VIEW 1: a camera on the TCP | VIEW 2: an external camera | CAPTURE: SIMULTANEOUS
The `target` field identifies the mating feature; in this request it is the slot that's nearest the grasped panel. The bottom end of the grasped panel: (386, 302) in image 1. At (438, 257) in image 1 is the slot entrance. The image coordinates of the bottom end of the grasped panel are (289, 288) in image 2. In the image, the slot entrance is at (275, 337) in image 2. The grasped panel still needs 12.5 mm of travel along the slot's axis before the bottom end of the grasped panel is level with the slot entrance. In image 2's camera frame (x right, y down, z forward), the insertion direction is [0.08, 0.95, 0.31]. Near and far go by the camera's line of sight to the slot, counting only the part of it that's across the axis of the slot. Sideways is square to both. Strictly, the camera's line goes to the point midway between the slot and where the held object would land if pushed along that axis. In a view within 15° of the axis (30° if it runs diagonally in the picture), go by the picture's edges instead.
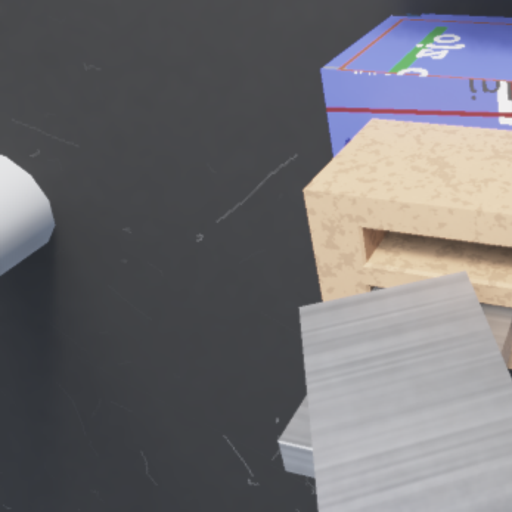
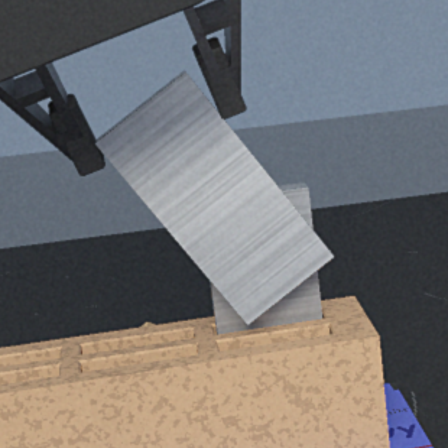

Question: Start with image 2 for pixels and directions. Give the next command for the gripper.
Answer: Tilt the grasped panel's back end 32 degrees to the right, pivoting on its tip. Shift the grasped panel 5 mm to the left and 2 mm toward the viewer. Then push it straight in.
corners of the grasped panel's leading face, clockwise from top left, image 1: (299, 306), (465, 269), (467, 298), (305, 335)
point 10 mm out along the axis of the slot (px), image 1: (420, 290)
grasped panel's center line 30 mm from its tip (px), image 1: (423, 447)
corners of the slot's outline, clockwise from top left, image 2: (217, 340), (328, 323), (333, 333), (219, 350)
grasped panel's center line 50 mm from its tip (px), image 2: (170, 143)
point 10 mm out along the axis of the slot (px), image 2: (271, 302)
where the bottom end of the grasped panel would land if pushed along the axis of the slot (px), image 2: (294, 332)
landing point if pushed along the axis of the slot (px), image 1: (411, 260)
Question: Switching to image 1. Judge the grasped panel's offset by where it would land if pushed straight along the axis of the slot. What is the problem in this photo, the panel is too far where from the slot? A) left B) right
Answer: A
